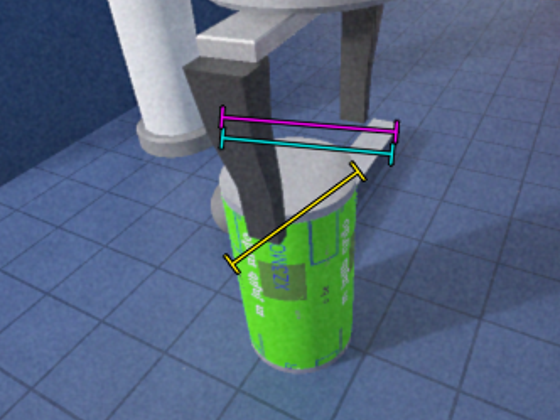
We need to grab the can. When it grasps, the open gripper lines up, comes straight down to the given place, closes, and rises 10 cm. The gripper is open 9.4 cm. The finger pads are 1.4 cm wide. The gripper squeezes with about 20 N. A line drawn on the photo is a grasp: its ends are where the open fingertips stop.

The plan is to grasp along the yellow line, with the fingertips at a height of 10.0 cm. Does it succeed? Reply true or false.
true
